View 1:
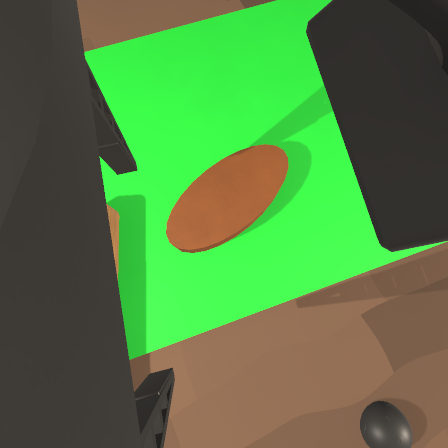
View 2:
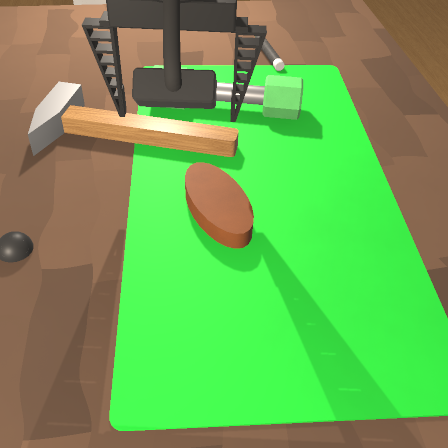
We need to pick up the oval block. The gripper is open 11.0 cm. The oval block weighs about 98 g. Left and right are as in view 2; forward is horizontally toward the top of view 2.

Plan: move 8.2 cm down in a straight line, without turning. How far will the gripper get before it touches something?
About 7.6 cm
